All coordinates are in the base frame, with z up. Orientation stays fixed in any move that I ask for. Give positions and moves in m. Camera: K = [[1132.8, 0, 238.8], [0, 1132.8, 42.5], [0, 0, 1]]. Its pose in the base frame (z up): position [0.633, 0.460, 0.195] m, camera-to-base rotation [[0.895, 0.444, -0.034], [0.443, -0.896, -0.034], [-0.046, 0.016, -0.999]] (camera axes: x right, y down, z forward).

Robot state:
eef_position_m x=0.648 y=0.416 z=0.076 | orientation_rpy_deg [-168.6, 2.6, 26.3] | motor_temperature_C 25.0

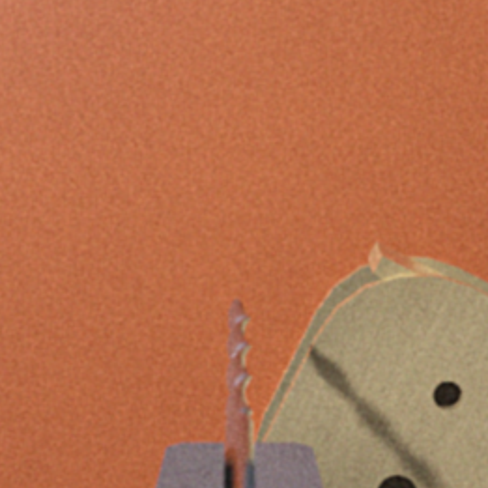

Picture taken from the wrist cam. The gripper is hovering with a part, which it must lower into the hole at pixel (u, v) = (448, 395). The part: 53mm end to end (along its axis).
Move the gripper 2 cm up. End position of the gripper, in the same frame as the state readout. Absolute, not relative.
x=0.648 y=0.416 z=0.096
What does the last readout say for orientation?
[-168.6, 2.6, 26.3]
